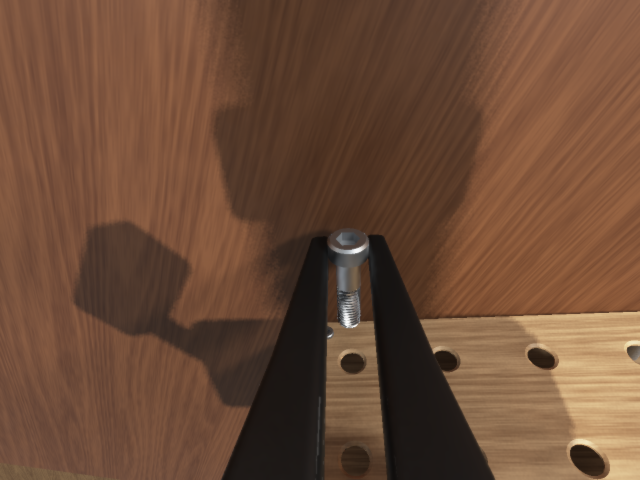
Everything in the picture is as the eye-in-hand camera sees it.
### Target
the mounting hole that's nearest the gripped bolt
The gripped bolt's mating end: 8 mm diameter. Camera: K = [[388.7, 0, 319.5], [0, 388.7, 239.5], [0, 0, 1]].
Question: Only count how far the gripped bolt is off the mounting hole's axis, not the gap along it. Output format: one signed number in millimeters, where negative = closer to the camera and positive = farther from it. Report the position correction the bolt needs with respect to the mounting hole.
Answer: -5.3
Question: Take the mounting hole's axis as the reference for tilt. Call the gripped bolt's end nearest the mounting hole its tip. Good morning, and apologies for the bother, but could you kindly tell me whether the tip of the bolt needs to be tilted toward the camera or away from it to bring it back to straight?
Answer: Away
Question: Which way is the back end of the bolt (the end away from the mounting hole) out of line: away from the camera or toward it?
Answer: Away from the camera
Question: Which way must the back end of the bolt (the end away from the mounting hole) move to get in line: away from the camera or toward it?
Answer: Toward it
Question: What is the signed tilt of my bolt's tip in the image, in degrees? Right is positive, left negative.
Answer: -3°
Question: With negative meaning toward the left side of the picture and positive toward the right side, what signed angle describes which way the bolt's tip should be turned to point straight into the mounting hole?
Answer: +3°
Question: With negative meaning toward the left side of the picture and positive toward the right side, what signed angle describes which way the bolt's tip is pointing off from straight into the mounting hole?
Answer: -3°
